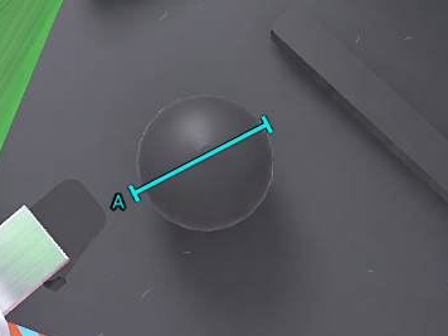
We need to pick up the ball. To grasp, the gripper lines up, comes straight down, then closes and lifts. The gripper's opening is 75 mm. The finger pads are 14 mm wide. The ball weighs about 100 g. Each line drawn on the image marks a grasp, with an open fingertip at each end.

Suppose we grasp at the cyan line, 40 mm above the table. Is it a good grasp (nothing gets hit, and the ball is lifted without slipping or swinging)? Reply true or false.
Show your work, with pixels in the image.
Open fingertips: (134, 193) and (267, 124)
Way in: clear.
The fingers overlap it by 29 mm from their tips.
Width at the pads: 66 mm
Once gripped, the pads press on it about 10° from head-on.
Weight: about 100 g
Center of mass: (205, 162), 2 mm horizontally from the middle of where it's gripped
The pads can hold that.
Answer: true
